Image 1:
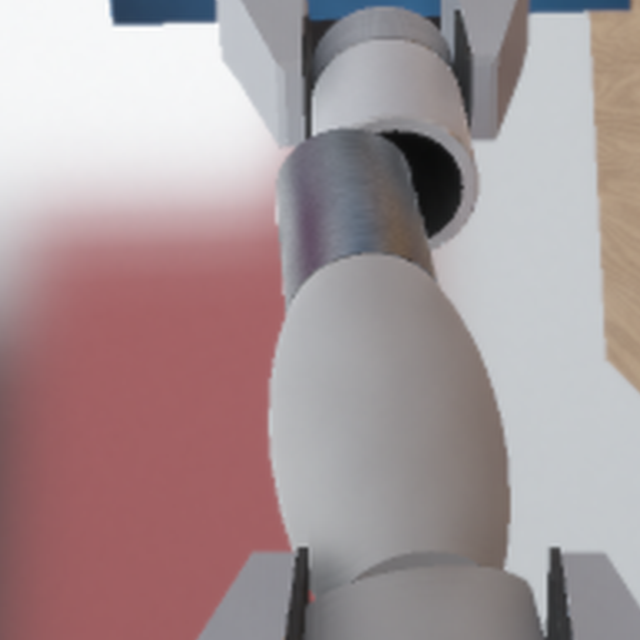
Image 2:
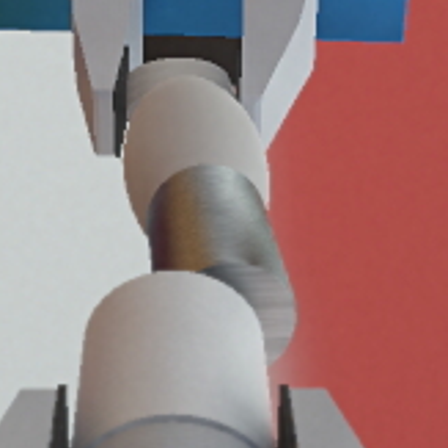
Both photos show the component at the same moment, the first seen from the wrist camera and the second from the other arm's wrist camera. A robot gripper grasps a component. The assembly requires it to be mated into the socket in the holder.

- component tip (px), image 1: x=342, y=182
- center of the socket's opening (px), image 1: x=395, y=190
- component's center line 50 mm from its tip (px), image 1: x=400, y=518
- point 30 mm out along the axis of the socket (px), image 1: x=412, y=346
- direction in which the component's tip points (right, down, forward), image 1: [-0.15, -0.48, 0.86]
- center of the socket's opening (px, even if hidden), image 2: x=173, y=344
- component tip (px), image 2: x=228, y=323
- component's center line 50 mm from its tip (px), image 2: x=188, y=136
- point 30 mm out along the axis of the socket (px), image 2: x=173, y=198
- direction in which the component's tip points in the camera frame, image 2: [0.08, 0.27, -0.96]
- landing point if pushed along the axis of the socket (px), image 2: x=229, y=329
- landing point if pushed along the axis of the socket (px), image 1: x=342, y=177

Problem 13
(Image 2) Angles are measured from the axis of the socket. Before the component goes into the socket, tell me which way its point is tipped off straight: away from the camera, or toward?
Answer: Toward

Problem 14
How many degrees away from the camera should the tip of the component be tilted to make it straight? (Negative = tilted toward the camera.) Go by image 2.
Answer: 4°

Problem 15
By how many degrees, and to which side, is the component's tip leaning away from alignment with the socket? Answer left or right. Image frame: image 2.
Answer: 5 degrees, right

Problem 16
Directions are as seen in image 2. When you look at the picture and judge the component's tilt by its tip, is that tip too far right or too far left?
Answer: The tip is too far right.

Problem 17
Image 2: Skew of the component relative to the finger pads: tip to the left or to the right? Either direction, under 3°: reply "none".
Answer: right

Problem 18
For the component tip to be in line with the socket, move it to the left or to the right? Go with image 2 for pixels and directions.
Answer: left

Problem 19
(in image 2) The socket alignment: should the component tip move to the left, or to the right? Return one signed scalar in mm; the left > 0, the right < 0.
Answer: 6.4

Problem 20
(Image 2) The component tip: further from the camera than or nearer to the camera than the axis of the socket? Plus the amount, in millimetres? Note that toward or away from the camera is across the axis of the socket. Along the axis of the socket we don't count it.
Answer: nearer, 1.8 mm
